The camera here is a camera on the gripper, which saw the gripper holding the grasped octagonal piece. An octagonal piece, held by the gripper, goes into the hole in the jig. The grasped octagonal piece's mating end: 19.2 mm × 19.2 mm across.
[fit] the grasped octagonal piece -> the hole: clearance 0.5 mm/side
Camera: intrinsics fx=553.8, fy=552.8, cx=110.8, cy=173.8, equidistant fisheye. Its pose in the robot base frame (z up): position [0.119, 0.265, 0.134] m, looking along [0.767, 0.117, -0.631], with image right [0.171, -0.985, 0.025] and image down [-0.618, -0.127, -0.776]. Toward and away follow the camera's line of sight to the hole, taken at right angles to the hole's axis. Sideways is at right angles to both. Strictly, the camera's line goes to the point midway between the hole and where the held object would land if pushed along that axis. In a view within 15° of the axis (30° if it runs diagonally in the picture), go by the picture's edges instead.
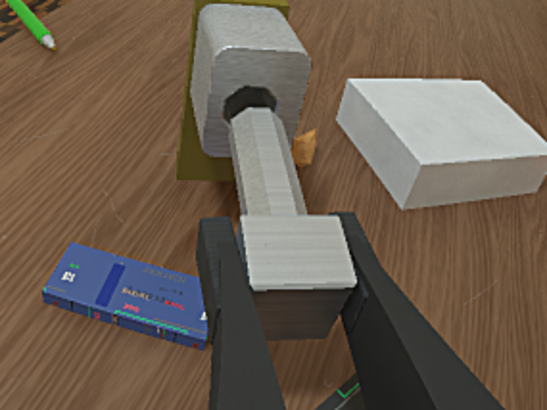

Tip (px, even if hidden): (254, 126)
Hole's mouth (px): (250, 110)
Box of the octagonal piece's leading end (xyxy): [231, 108, 278, 144]
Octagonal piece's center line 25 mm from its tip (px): (265, 173)
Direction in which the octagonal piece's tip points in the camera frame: [0.05, -0.70, 0.72]
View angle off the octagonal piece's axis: 40°
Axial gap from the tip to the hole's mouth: 9.5 mm
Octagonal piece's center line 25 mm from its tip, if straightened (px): (269, 168)
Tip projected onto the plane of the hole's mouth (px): (250, 113)
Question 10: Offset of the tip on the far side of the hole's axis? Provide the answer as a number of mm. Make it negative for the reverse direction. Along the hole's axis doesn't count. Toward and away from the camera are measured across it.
0.9
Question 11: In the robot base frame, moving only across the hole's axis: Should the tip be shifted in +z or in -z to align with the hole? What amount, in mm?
1.0 mm +z
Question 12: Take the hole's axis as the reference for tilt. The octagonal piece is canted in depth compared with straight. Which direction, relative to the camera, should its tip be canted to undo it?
Away from the camera
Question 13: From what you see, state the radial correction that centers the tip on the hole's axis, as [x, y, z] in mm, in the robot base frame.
[0.0, 0.0, 1.0]
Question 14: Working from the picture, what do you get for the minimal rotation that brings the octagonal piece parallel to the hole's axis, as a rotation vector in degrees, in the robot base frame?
[-1, 5, 2]
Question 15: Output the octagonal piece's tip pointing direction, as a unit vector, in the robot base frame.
[0.99, 0.13, 0.09]
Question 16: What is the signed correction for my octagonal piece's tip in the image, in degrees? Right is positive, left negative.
-4°
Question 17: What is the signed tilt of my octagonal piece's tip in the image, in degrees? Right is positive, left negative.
4°
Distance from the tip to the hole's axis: 1.0 mm
